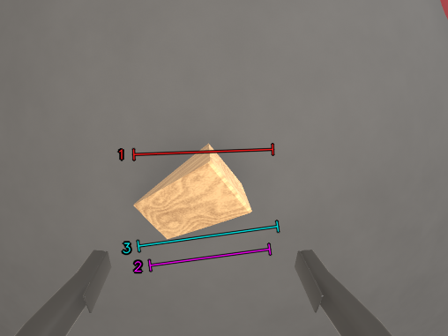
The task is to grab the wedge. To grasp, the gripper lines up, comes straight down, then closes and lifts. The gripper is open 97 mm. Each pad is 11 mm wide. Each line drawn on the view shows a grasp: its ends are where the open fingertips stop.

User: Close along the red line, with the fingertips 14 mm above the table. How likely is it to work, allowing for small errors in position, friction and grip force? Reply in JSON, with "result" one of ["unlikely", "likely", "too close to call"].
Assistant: {"result": "unlikely"}
